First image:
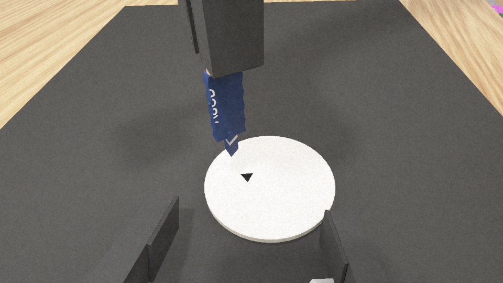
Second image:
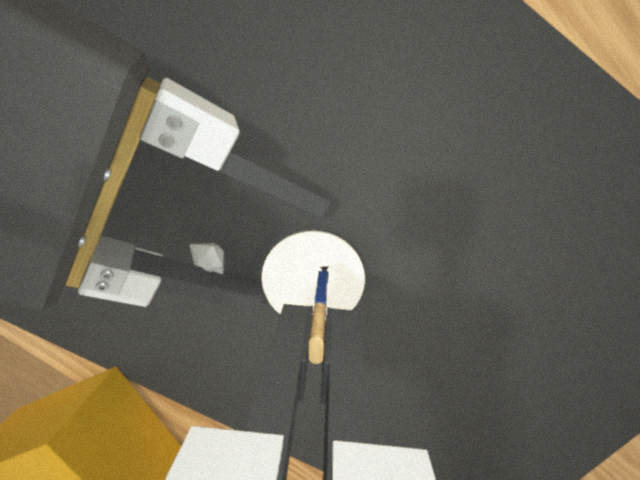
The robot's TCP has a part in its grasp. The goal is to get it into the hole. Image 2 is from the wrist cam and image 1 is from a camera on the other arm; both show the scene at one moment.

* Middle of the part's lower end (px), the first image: (231, 151)
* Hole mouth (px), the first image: (247, 176)
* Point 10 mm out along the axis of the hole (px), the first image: (246, 163)
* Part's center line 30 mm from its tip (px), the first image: (225, 97)
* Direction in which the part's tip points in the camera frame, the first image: [0.03, 0.70, 0.71]
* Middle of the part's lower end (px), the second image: (323, 273)
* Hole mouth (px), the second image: (324, 268)
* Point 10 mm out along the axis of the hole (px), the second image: (324, 275)
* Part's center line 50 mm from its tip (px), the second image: (318, 324)
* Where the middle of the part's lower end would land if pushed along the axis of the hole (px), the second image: (323, 258)
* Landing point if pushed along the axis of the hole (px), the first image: (235, 182)
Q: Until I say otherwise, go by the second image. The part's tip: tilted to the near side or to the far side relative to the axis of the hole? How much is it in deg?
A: 0°
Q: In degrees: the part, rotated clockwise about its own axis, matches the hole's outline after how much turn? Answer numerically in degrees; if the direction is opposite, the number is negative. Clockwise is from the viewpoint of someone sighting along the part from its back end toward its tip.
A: -6
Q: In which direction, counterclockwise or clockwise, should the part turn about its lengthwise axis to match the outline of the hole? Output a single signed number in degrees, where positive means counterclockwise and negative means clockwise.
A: 6
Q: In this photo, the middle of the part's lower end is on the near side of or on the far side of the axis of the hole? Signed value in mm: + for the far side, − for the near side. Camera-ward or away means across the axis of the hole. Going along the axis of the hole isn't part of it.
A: -6.9
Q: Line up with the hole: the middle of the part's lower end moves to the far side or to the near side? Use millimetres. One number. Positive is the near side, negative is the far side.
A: -6.9
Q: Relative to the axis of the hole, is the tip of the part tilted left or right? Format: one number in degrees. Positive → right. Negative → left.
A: 2
